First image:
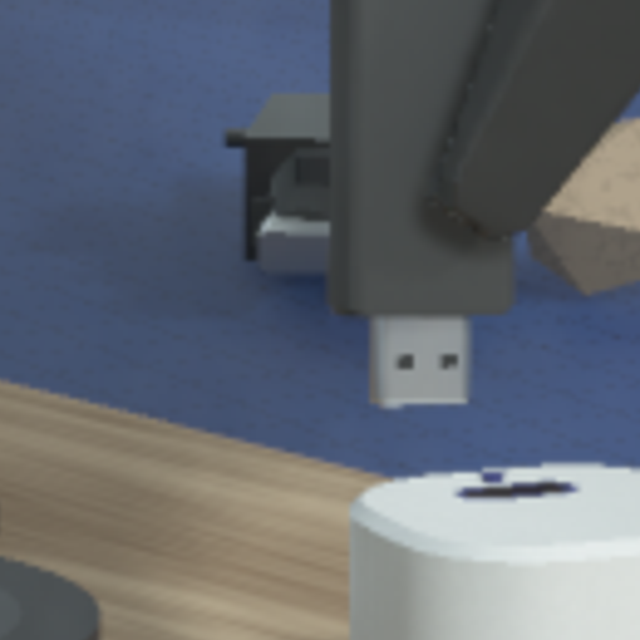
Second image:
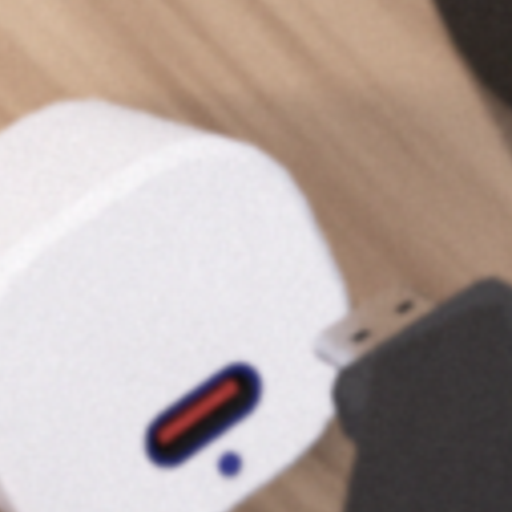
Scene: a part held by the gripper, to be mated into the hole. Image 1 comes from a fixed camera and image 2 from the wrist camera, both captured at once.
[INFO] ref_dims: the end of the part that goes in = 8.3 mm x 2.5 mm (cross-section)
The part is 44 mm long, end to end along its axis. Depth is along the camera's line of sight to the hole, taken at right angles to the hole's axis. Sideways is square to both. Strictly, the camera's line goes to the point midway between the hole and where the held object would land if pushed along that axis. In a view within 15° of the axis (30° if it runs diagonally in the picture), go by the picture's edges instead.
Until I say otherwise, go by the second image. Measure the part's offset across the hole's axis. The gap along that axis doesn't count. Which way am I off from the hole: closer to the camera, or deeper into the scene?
Deeper into the scene.

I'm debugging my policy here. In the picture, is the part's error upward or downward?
Upward

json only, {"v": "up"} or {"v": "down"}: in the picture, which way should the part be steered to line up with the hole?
{"v": "down"}

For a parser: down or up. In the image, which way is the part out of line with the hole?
up

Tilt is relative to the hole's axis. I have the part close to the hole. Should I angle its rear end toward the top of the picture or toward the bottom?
Top

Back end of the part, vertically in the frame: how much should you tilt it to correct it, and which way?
5.2°, up

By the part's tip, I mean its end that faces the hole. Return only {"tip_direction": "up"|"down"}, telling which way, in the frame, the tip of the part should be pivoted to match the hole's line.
{"tip_direction": "down"}

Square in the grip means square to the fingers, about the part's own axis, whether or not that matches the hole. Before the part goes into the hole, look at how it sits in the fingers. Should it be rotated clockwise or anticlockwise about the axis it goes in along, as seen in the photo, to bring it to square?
It should be rotated anticlockwise.

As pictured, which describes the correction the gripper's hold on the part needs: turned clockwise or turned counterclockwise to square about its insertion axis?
It needs to be turned counterclockwise.
